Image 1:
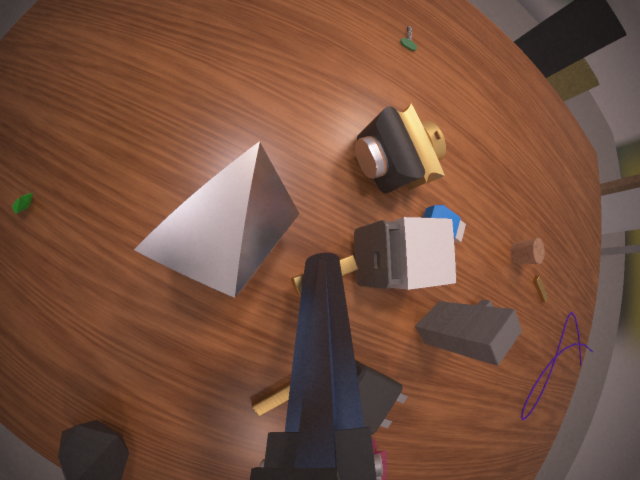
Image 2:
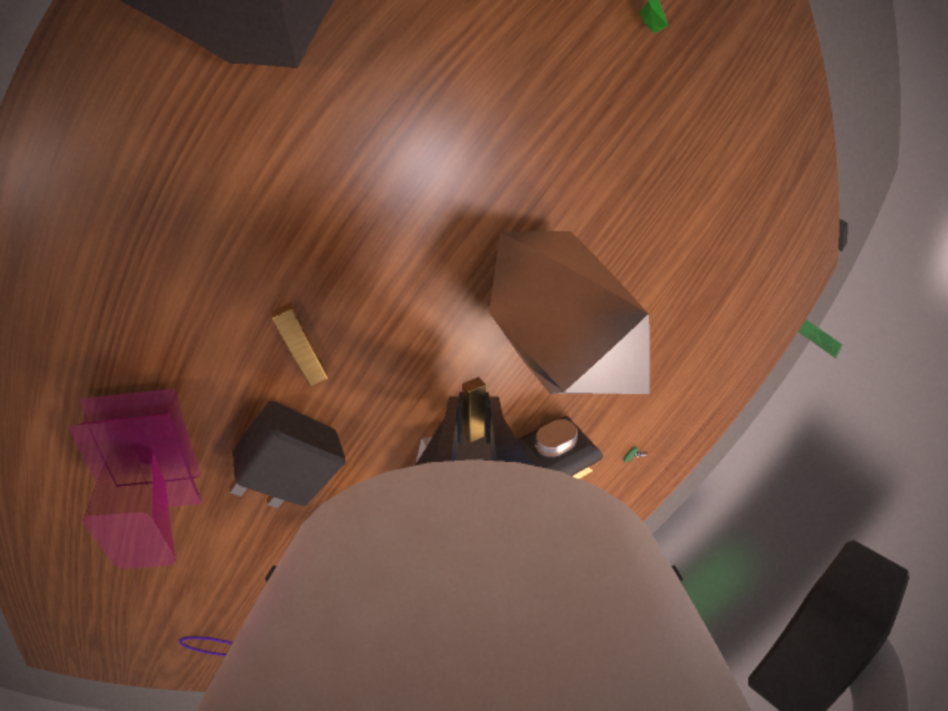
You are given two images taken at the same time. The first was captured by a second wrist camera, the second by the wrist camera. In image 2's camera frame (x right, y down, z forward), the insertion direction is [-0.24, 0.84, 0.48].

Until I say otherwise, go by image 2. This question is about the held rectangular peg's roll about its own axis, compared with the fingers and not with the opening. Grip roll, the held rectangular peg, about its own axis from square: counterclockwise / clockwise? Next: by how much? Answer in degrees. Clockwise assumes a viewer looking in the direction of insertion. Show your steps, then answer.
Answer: Across its tip, its midline runs from (466, 439) to (481, 432)
Square in the fingers, that would run from (465, 435) to (482, 435)
So it's rolled about 31° counterclockwise
Answer: counterclockwise, 31°
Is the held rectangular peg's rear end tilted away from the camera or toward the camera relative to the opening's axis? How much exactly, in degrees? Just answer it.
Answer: toward, 14°
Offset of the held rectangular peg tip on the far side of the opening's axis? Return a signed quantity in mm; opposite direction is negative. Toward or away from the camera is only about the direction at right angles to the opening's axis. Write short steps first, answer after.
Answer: Image 2: tip at (474, 435), opening at (481, 463)
Image 1: tip at (353, 262), opening at (377, 260)
Let g be the gap along the axis, d the offset away from image 2's camera, and s the offset to the right in image 2
s ≈ -8.2 mm
In image 2 it looks 12.5 mm out along the axis: 0.74 g + 0.68 d + 0.02 s = 12.5
In image 1 it looks 0.7 mm across the axis (down is positive): -0.65 d - 0.76 s = 0.7
Solving: g = 9.3 mm, d = 8.5 mm
Answer: 8.5
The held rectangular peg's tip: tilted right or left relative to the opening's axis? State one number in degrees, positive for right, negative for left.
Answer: 11
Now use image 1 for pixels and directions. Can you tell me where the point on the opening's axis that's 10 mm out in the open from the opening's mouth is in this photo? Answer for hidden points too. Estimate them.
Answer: (360, 261)
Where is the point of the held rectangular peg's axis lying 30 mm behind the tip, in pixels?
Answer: (307, 281)
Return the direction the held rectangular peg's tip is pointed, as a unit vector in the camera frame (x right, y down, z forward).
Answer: [0.88, -0.30, 0.37]
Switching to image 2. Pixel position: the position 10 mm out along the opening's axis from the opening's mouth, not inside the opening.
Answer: (486, 449)
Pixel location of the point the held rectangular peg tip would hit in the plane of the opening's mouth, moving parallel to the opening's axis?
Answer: (469, 448)
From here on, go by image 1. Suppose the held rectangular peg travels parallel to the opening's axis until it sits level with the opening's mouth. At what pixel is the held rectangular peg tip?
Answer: (367, 261)
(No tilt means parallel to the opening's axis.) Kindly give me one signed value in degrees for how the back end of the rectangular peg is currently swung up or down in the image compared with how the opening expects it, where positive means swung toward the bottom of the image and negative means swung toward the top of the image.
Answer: +17°
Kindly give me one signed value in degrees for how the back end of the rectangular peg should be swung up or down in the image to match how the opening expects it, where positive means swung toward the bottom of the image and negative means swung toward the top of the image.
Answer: -17°
